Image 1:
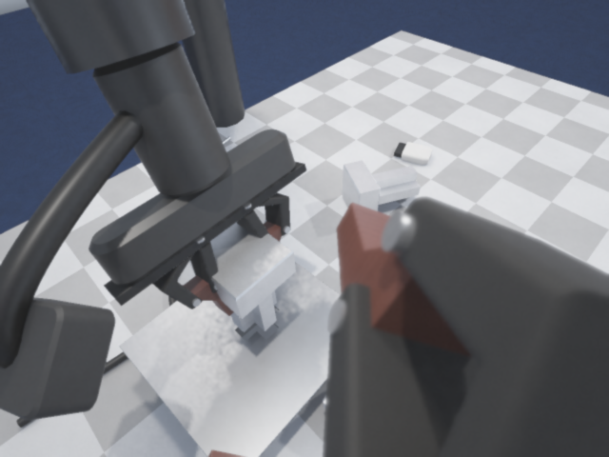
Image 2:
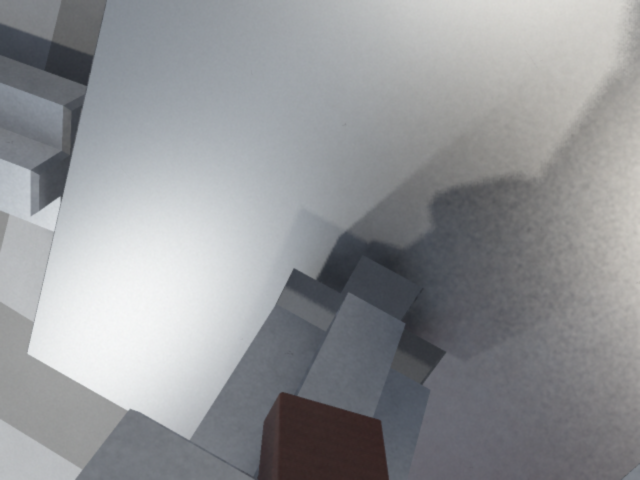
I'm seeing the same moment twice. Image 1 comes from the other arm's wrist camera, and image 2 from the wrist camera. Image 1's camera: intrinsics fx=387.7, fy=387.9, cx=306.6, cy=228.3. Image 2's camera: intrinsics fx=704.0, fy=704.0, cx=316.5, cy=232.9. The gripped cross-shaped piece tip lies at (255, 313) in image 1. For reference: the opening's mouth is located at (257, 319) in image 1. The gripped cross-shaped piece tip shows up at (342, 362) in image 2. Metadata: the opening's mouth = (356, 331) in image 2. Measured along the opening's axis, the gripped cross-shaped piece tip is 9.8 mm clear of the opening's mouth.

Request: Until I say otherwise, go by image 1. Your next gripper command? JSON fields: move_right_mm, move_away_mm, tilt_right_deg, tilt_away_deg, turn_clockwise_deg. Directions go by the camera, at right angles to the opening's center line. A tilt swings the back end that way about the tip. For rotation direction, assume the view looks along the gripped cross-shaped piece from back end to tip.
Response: {"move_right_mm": -0.1, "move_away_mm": 0.0, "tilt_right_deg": 0, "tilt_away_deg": 0, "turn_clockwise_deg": 0}
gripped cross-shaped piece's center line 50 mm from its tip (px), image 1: (245, 273)
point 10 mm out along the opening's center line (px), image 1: (255, 313)
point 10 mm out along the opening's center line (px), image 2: (342, 362)
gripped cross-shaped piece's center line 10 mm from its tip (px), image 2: (327, 397)
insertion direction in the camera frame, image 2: [0.30, -0.47, 0.83]
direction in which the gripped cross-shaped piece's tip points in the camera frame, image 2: [0.31, -0.47, 0.83]
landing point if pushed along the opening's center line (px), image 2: (355, 331)
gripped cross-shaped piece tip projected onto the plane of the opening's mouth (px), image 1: (257, 319)
